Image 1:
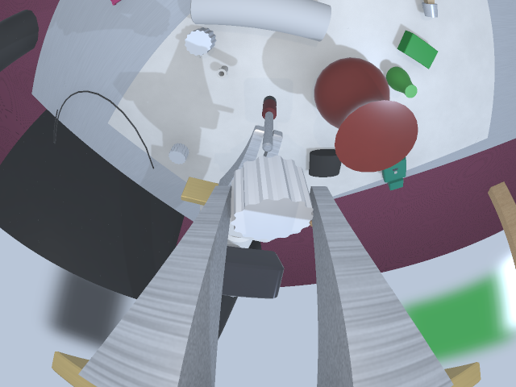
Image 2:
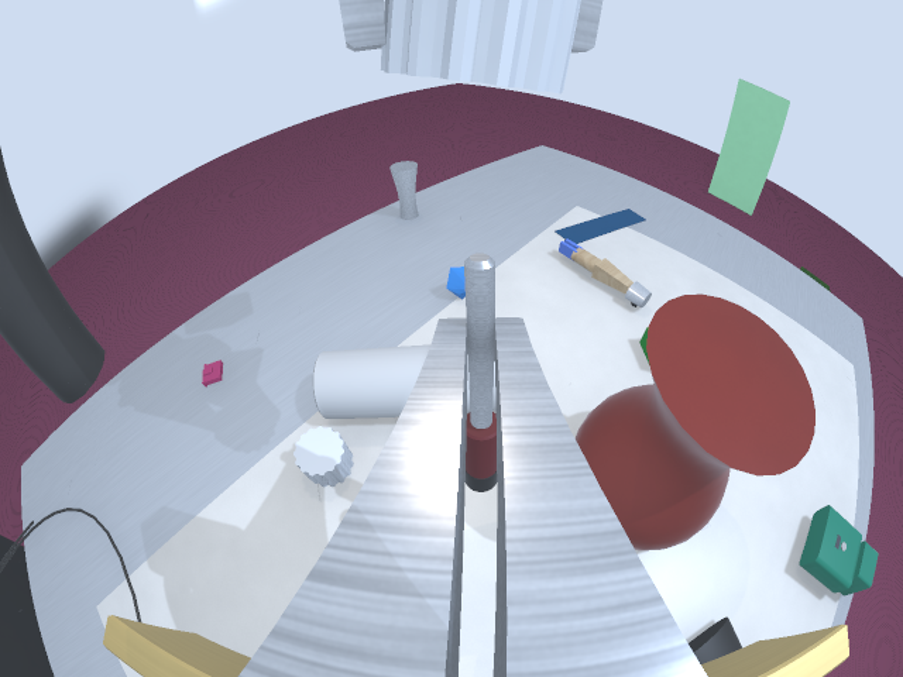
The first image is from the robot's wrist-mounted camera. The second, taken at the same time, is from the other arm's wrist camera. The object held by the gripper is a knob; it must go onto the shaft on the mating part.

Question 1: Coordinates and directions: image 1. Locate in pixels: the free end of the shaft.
(267, 148)
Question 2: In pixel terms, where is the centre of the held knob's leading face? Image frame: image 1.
(268, 182)
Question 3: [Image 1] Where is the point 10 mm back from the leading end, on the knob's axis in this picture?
(270, 203)
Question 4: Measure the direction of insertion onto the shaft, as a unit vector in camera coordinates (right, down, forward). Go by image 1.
[0.07, -0.69, 0.72]
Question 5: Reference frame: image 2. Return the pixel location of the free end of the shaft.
(479, 257)
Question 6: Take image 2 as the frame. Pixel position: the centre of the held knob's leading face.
(472, 75)
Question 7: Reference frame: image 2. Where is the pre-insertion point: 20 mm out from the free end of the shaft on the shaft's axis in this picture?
(475, 144)
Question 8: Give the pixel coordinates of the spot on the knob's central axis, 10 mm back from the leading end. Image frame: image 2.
(480, 17)
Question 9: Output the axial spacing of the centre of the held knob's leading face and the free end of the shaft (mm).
31.2 mm
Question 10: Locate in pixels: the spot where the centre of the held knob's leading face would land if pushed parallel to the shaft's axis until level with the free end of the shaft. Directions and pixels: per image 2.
(479, 248)
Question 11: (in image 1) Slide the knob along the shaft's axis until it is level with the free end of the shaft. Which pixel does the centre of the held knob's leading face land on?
(269, 142)
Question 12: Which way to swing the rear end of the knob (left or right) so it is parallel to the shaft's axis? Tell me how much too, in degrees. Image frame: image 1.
Left, 8°
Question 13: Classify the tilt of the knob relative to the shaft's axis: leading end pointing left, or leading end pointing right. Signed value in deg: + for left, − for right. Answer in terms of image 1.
8
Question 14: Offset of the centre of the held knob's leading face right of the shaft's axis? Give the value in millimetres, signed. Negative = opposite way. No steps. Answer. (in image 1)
1.0
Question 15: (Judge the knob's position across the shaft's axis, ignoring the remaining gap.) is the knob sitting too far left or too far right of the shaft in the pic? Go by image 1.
too far right
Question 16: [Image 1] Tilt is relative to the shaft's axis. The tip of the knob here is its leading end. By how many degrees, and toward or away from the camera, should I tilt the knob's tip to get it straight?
9 degrees, away from the camera.
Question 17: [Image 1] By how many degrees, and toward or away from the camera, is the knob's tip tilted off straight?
9 degrees, toward the camera.
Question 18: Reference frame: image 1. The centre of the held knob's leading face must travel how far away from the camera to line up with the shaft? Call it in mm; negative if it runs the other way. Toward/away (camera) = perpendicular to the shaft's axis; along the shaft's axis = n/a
3.7
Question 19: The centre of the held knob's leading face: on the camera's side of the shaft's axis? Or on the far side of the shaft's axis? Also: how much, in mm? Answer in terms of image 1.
Camera's side, 3.7 mm
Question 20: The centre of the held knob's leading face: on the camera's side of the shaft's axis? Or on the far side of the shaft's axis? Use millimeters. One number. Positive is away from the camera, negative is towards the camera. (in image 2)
3.9
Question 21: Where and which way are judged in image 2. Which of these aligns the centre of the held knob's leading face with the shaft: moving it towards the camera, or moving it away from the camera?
Towards
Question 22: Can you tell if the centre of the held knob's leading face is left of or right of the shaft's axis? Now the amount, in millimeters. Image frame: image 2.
Right, 0.1 mm
